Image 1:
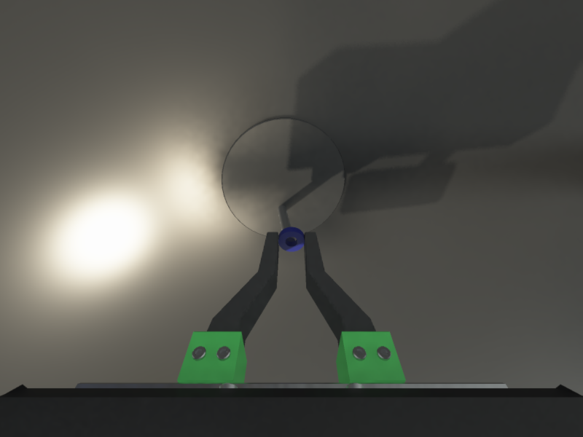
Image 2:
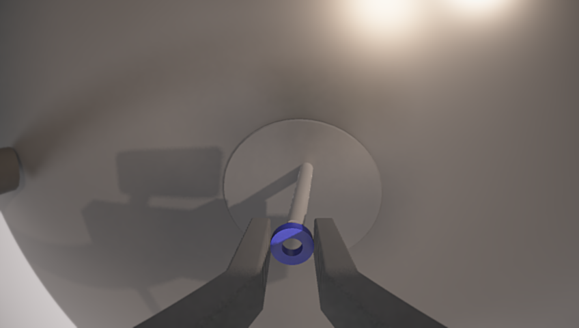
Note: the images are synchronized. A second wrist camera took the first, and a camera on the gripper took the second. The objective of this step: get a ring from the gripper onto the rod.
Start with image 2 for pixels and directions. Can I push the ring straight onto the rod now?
No. Tilt the ring's rear end 6° to the left and 11° further from the camera, pivoting on its leading end. Shift the ring 4.6 mm nearer to the camera. Then slide it straight on.
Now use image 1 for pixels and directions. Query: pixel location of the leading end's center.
[291, 236]
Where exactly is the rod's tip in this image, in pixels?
[290, 242]
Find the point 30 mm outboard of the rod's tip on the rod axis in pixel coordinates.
[297, 273]
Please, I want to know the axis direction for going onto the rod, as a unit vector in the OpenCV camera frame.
[-0.13, -0.42, 0.90]
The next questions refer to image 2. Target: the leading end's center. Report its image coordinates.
[292, 240]
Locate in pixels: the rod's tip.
[294, 227]
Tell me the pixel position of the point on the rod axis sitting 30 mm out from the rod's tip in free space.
[279, 296]
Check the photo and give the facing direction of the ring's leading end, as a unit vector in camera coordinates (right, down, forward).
[0.01, -0.23, 0.97]
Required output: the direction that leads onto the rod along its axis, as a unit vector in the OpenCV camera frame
[0.14, -0.39, 0.91]
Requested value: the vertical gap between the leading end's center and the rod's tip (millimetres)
1.8
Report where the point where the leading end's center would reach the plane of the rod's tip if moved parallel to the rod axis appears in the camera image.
[292, 237]
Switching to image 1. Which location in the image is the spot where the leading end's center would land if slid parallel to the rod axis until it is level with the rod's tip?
[291, 235]
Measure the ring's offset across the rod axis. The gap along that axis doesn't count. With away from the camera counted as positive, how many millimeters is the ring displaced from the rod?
-4.3 mm
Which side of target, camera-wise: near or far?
Near.
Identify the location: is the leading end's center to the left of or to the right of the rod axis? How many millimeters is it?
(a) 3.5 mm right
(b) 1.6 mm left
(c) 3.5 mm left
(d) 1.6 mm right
d
